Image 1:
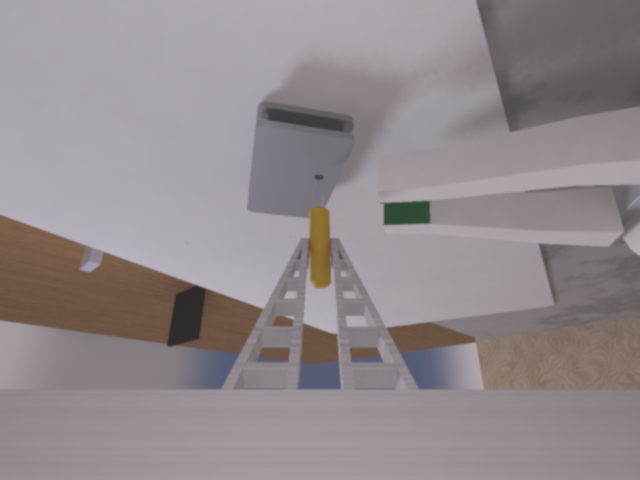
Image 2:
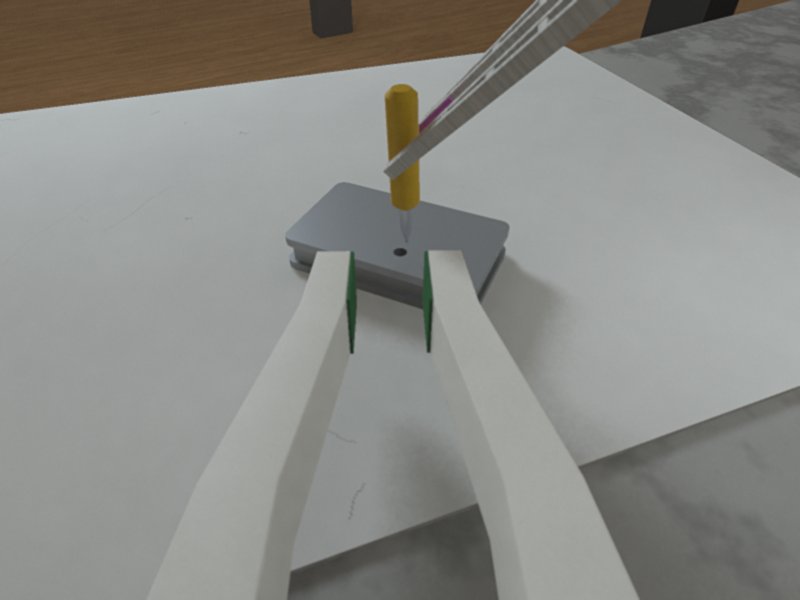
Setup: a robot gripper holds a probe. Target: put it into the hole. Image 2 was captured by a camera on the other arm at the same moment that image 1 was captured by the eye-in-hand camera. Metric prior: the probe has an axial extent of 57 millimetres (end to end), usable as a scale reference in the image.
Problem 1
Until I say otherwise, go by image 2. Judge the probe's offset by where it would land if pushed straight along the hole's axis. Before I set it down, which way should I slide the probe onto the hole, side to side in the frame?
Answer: Left
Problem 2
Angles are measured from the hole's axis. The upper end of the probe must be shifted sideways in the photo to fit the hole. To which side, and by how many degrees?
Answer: Right, 2.5°
